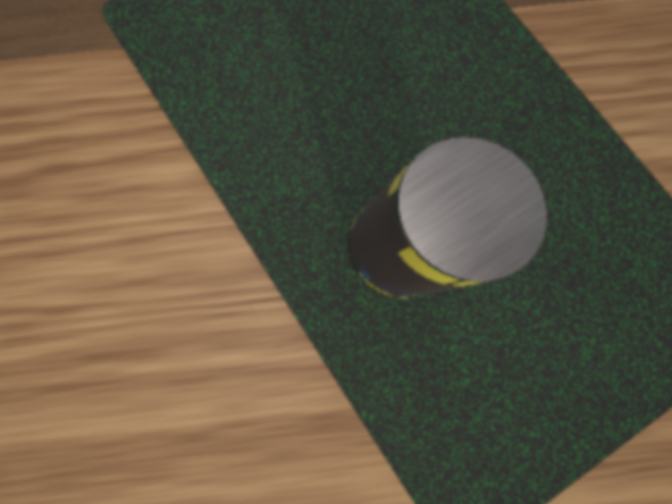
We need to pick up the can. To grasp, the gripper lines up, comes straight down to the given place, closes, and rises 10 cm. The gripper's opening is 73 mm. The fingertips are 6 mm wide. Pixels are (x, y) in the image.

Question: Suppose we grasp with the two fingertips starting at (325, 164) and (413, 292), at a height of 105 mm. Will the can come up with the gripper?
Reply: No
